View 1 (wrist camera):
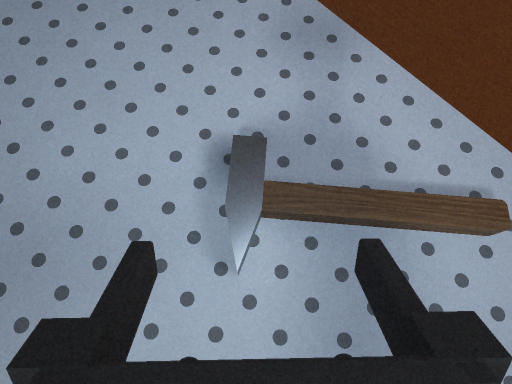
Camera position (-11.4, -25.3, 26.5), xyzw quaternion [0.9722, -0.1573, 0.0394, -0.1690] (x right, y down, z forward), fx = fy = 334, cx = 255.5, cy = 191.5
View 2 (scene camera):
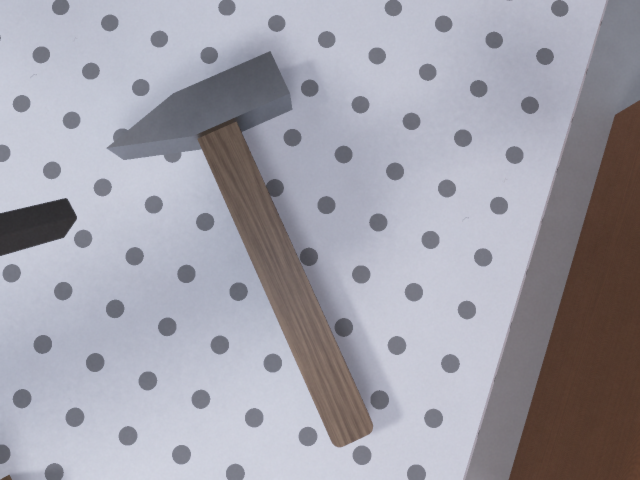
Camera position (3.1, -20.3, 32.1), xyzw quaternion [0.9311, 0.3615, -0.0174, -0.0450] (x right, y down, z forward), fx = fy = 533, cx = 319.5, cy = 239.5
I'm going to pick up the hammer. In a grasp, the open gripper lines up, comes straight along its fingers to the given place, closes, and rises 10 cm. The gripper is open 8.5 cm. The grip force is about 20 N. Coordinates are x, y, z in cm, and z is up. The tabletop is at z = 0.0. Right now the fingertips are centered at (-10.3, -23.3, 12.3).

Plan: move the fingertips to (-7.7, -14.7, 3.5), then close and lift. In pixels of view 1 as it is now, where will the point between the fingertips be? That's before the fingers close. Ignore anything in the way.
(251, 156)

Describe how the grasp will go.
The fingers miss it, and close on air.
